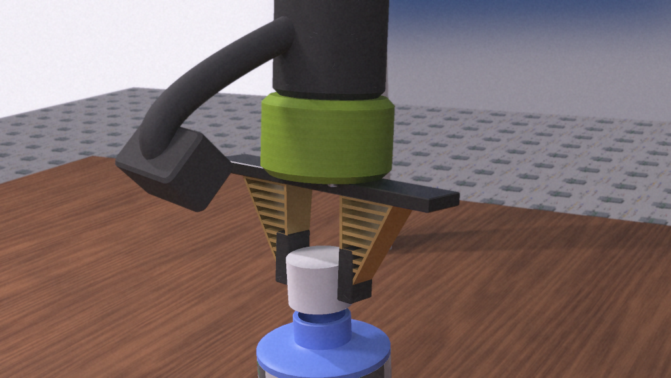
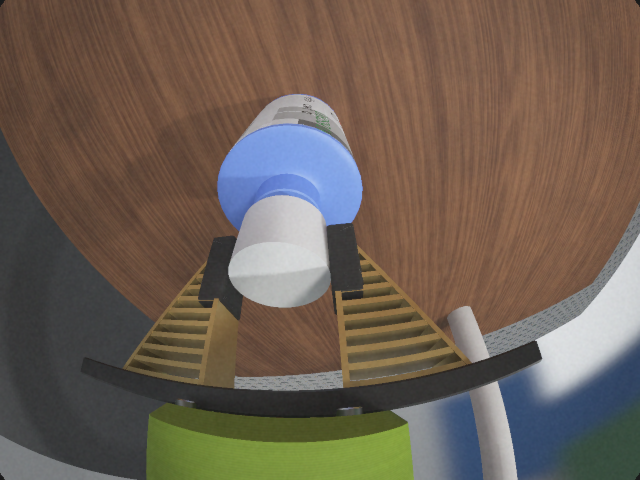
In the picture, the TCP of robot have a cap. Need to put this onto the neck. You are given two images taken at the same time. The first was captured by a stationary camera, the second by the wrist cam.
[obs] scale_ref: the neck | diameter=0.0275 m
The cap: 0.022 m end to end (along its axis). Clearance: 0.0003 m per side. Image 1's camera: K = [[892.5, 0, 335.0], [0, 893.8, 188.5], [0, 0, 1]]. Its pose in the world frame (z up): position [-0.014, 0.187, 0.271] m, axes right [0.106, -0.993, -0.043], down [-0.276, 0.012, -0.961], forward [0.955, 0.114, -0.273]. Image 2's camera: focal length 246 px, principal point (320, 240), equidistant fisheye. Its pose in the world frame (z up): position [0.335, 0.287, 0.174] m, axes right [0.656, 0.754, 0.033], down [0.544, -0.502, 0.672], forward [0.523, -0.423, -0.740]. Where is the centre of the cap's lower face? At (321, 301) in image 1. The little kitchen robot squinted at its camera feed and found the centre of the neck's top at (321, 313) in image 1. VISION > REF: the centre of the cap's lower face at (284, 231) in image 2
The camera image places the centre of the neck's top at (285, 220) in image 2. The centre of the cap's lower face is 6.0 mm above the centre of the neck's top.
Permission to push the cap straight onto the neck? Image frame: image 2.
Yes. It's lined up and straight, so guide it straight on.
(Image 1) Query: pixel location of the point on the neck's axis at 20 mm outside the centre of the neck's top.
(319, 273)
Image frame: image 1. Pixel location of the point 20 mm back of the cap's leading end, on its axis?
(319, 261)
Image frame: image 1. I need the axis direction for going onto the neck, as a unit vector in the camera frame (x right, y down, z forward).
[0.04, 0.96, 0.27]
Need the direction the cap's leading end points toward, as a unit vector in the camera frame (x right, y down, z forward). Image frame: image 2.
[-0.03, -0.67, 0.74]
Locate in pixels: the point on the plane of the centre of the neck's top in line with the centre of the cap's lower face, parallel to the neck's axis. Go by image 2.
(285, 220)
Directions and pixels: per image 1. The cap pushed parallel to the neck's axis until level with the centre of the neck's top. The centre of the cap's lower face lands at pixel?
(321, 313)
